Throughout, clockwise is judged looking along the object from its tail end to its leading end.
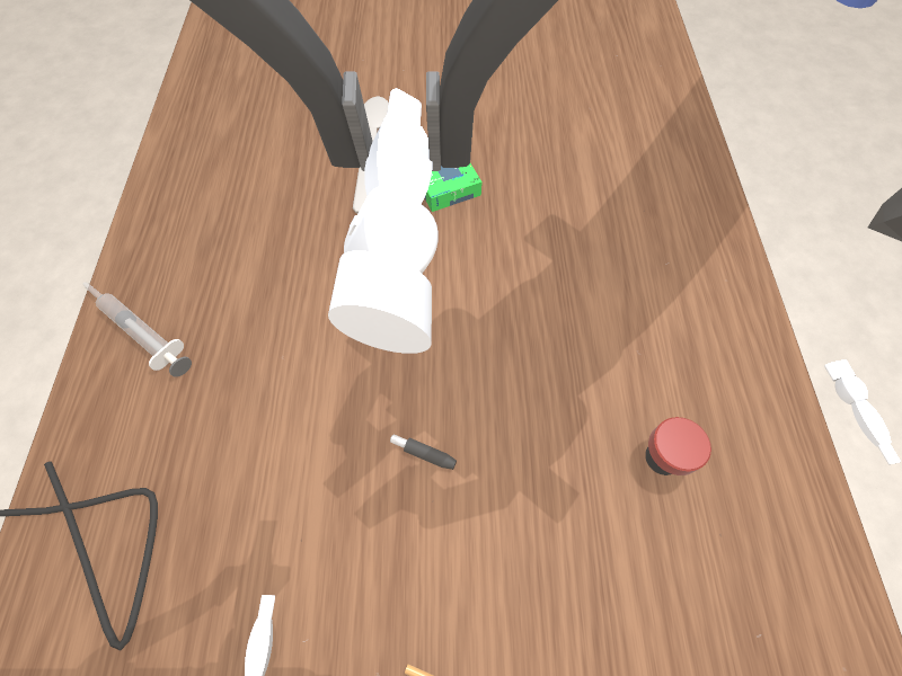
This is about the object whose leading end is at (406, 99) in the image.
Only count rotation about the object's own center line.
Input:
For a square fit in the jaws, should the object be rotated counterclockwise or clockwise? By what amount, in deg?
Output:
30° counterclockwise
